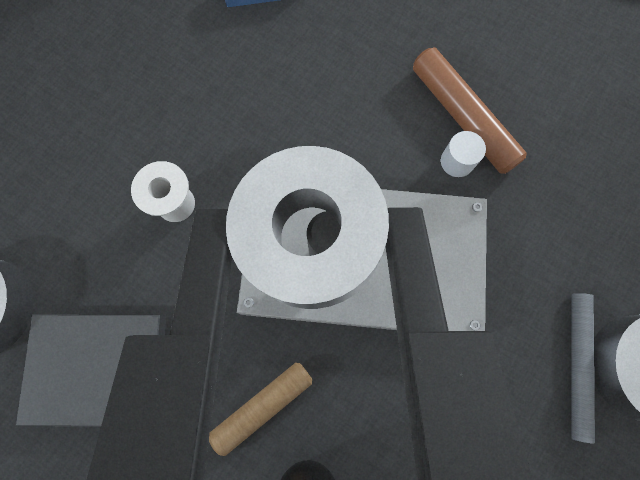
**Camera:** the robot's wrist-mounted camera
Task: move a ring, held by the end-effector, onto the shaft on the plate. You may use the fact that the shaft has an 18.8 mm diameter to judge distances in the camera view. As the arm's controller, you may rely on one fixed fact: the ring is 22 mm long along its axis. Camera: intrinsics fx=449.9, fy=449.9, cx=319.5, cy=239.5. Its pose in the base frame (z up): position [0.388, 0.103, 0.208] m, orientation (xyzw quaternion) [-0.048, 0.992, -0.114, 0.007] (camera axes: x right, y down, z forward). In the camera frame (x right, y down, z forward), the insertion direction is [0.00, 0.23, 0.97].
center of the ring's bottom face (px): [311, 237]
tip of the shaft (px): [329, 232]
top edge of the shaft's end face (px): [329, 214]
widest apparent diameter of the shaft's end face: 37 px
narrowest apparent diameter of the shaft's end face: 36 px
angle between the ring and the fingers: 64°
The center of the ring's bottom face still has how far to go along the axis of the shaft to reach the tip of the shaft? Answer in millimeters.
Hard to tell from nearly end-on: roughly 4 to 23 mm. A side view would settle it.
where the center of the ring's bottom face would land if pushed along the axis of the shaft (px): [312, 243]
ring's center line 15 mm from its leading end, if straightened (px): [310, 226]
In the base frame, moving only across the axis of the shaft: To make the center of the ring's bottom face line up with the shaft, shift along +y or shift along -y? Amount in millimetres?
5.2 mm -y
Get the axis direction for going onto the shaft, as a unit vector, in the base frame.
[0.00, 0.00, -1.00]
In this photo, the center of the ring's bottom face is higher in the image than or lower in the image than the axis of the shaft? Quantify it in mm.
4.5 mm lower
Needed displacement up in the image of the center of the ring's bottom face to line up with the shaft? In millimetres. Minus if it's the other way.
4.5
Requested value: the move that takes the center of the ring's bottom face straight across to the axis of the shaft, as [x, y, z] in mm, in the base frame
[-6.6, -5.2, 0.0]
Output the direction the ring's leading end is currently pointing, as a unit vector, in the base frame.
[-0.05, -0.01, -1.00]
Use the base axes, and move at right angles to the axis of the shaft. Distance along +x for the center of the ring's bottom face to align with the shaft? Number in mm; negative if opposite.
-6.6
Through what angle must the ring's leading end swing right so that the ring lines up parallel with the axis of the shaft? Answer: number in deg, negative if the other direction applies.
-3
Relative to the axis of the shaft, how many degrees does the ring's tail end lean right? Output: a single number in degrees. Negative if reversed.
-3
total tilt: 3°
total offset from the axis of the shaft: 8.4 mm
